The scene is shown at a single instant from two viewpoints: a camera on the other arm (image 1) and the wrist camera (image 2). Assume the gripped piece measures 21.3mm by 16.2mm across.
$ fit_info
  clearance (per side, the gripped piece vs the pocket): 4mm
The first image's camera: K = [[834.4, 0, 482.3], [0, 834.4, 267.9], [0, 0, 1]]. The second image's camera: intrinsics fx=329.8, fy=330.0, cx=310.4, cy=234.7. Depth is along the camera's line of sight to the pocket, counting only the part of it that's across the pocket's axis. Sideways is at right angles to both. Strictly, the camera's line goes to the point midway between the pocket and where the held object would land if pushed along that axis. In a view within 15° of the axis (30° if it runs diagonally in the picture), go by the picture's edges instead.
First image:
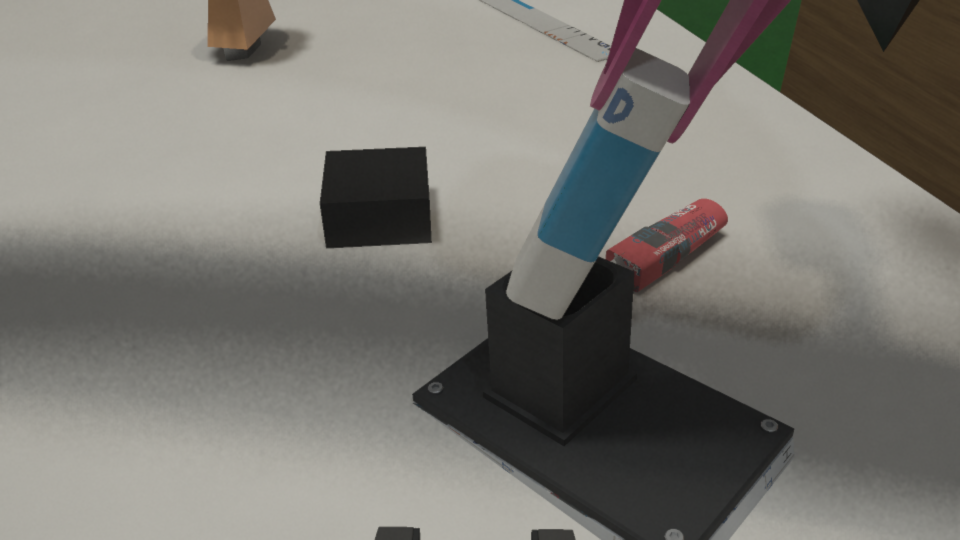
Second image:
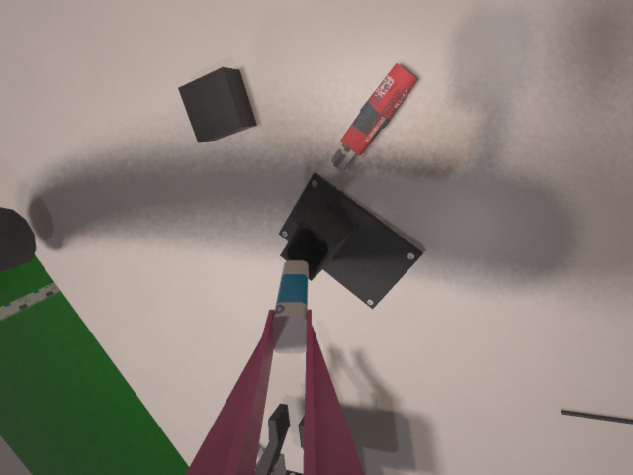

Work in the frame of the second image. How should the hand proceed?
Swing the gripped piece's tail end 16.4 degrees up in the image and 18.5 degrees farther from the camera, pivoting on its tip. Roll it 31.7 degrees clockwise, as seen from its tail end. Shift the gripped piece 7.7 mm up in the image and 13.7 mm closer to the camera. Then guide it straight in.
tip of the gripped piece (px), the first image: [538, 287]
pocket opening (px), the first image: [560, 280]
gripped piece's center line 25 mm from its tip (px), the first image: [577, 216]
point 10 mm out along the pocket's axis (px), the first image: [560, 251]
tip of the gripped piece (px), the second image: [295, 275]
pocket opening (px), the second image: [306, 251]
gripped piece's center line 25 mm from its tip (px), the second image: [294, 293]
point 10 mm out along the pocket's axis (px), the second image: [299, 256]
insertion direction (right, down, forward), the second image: [0.41, -0.30, 0.86]
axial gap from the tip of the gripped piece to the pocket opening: 8.3 mm
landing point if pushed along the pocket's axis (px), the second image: [301, 270]
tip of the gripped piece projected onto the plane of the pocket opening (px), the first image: [538, 311]

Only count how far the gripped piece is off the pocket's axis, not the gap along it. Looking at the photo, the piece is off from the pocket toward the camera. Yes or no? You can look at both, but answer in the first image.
Yes

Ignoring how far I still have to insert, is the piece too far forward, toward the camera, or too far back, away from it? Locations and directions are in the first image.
It's too far forward.
